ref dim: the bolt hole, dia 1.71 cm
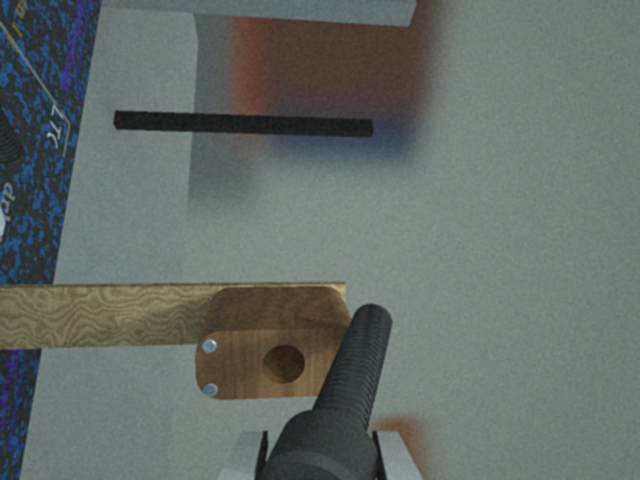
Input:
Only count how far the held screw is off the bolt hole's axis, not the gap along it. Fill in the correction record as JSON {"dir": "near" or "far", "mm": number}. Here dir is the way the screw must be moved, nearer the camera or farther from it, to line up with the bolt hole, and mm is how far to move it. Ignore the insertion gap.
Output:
{"dir": "far", "mm": 7.9}
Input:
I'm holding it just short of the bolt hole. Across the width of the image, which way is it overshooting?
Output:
To the right.
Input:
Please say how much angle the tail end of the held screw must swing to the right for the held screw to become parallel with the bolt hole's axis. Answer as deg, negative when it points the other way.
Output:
22
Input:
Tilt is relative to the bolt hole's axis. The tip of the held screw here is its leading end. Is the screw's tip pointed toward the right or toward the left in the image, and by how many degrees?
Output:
Toward the right, 22°
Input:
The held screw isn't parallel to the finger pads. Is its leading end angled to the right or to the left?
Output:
Right
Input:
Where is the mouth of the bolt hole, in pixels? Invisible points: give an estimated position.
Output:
(283, 364)
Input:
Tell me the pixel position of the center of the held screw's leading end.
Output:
(372, 321)
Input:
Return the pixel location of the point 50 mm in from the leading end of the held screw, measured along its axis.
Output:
(346, 399)
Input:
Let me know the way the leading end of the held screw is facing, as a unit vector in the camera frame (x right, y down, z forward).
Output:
[0.26, -0.28, 0.92]
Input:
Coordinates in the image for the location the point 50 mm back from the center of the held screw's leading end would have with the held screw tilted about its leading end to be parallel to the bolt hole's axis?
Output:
(414, 393)
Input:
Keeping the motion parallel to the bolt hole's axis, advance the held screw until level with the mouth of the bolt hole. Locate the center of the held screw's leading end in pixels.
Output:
(371, 318)
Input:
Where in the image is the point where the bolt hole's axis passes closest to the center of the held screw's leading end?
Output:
(284, 368)
